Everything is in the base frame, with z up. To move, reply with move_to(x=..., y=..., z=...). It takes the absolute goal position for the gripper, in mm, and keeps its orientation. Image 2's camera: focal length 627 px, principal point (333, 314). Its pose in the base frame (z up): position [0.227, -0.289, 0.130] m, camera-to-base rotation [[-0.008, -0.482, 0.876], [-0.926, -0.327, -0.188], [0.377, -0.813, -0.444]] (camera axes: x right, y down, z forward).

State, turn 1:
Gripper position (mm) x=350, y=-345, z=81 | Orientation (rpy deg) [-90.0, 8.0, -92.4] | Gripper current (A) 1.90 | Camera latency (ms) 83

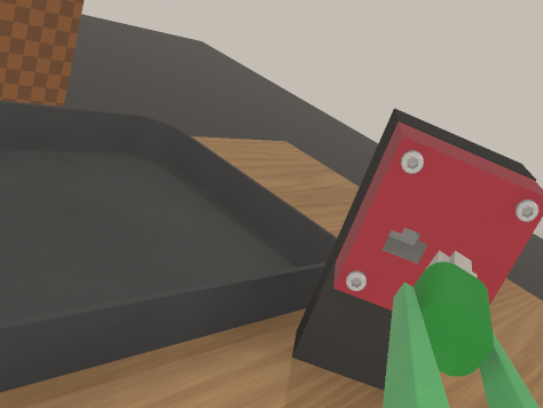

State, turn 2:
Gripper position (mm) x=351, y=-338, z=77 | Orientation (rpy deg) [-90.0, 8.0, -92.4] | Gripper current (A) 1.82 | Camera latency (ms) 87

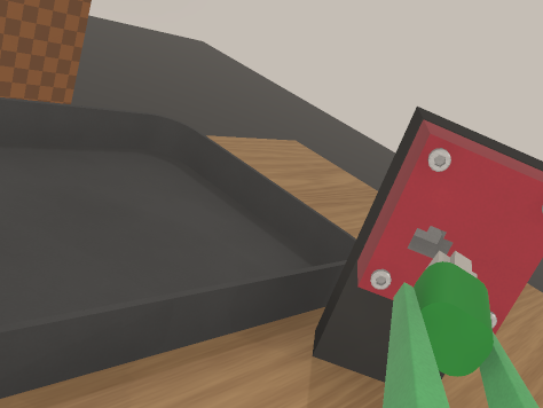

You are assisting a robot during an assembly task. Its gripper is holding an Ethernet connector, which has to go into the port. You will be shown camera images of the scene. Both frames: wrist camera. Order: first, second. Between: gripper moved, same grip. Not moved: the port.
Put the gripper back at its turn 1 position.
move_to(x=350, y=-345, z=81)

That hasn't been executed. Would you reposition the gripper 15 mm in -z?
move_to(x=351, y=-338, z=62)

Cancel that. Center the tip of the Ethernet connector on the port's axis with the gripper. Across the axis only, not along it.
move_to(x=351, y=-338, z=72)
